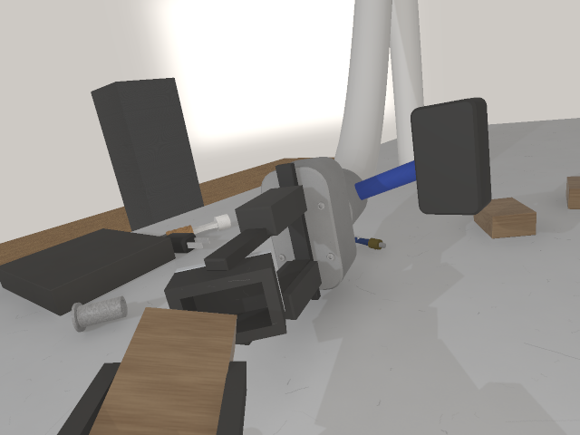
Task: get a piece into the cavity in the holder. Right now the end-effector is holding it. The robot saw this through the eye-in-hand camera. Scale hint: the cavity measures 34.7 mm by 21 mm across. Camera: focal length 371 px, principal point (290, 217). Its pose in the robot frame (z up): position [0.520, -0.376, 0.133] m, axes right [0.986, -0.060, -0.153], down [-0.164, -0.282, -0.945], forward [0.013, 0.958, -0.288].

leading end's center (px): (192, 327)
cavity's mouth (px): (226, 312)
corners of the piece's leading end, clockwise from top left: (147, 307), (235, 314), (233, 347), (151, 340)
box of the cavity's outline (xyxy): [179, 281, 272, 342]
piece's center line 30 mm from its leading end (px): (171, 402)
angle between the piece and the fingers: 17 degrees
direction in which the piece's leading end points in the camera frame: [0.01, -0.54, 0.84]
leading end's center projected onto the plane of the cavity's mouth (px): (198, 310)
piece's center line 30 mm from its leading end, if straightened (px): (173, 380)
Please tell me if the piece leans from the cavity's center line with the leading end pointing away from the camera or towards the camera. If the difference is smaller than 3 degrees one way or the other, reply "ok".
towards
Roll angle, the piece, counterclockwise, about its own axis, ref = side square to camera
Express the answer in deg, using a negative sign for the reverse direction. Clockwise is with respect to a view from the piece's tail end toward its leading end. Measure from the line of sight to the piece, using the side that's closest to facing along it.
12
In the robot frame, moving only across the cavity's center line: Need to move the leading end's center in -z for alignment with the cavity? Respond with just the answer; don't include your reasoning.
yes
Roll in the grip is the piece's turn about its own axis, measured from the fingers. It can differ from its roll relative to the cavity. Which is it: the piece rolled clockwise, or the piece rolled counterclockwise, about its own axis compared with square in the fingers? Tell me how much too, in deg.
clockwise, 5 degrees
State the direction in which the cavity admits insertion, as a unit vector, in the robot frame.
[0.00, 1.00, -0.03]
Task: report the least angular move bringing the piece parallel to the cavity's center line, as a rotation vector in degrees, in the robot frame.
[-17, 0, 6]
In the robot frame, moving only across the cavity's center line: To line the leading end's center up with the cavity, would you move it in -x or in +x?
+x
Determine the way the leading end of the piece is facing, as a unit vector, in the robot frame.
[0.11, 0.96, 0.27]
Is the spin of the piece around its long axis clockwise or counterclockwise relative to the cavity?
clockwise
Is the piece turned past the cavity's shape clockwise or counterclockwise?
clockwise
